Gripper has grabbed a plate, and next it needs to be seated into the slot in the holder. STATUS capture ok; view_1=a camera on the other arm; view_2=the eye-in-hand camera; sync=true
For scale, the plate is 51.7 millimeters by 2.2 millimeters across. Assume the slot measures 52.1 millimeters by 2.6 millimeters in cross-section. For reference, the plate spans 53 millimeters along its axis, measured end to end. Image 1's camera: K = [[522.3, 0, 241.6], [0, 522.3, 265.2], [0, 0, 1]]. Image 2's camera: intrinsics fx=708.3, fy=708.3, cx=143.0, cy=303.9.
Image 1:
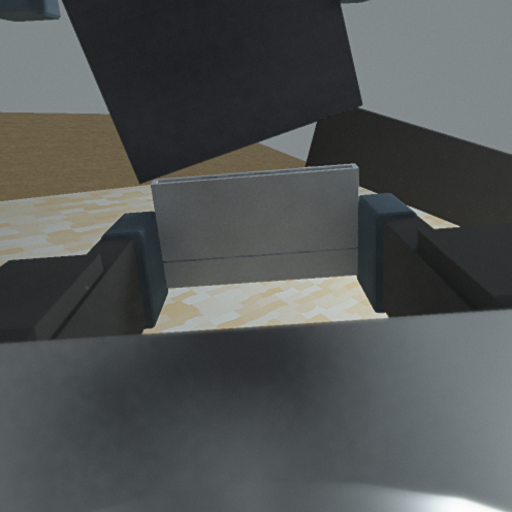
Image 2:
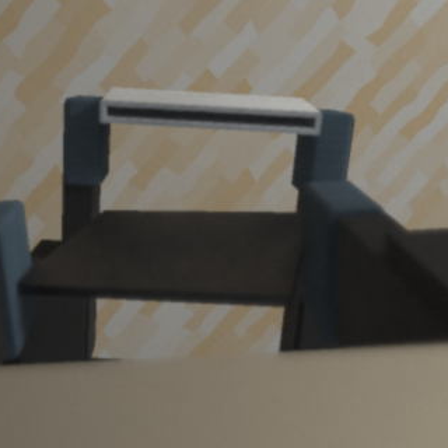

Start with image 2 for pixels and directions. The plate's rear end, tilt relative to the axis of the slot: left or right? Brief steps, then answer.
Leading end at [204, 215]
50 mm back along its center line: [148, 289]
If it were straight, that would be at [212, 289]
The difference has a component of 63.9 px left
At about 5.5 px/mm, that's 63.9 / 5.5 = 11.6 mm
Its rear end leans asin(11.6 / 50) = 13° that way, so its leading end points right
So: Left
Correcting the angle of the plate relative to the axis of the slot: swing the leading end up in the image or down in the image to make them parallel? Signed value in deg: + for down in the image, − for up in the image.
1
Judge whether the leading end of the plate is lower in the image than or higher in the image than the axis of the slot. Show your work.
Leading end at [204, 215], slot at [210, 117]
Gap along the axis ≈ 12.0 mm
Pushed straight in, it lands at [202, 202]
Its miss has a component of 85.2 px down in the image
Scale that way ≈ 3.92 px/mm
Offset = 85.2 / 3.92 = 21.7 mm
So: Lower
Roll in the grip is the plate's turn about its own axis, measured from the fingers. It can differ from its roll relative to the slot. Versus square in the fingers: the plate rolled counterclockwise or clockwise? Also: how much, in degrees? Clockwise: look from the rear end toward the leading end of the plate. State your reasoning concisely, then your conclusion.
Across its leading end, its midline runs from [105, 213] to [311, 216]
Square in the fingers, that would run from [105, 213] to [311, 216]
So it's rolled about 0°
So: 0°
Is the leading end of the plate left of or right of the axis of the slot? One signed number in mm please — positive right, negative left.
-1.2
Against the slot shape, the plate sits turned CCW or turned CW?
CCW
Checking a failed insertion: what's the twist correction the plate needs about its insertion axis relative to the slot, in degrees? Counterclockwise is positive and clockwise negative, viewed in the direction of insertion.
-7°
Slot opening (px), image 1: [253, 174]
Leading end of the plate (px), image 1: [250, 144]
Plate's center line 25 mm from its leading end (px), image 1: [212, 25]
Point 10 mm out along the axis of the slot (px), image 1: [250, 136]
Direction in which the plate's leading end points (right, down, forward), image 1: [0.31, 0.86, 0.41]
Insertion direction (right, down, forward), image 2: [0.05, -0.38, 0.92]
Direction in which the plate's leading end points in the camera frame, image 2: [0.28, -0.38, 0.88]
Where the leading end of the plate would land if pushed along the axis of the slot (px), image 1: [254, 197]
